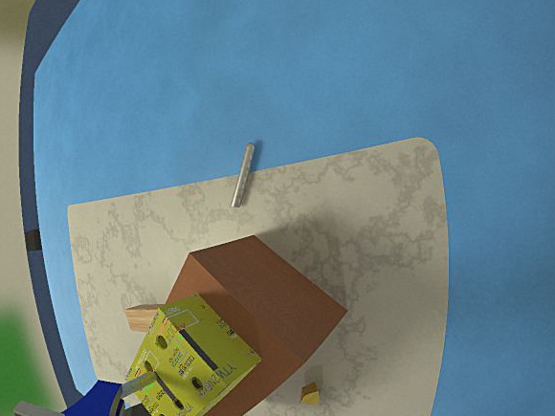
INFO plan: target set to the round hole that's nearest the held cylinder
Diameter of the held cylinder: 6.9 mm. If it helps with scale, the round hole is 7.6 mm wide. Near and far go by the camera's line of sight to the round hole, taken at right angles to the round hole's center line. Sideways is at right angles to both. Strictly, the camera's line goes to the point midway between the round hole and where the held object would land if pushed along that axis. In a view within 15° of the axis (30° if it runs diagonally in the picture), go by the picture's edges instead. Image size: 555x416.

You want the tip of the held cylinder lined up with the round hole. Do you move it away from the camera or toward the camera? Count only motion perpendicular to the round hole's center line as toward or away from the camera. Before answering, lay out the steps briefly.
Tip at (155,374), round hole at (147,366)
Gap along the axis ≈ 0.2 mm
Pushed straight in, it lands at (155,374)
Its miss has a component of 3.0 px toward the camera
Scale that way ≈ 0.8 px/mm
Offset = 3.0 / 0.8 = 3.8 mm
=> Away

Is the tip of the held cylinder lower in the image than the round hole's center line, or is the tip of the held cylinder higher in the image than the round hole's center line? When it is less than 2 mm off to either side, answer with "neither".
Lower
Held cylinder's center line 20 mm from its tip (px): (126,389)
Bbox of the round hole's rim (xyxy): [143, 360, 152, 372]
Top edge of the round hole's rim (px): (144,361)
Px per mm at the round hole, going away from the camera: 0.8
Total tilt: 3°
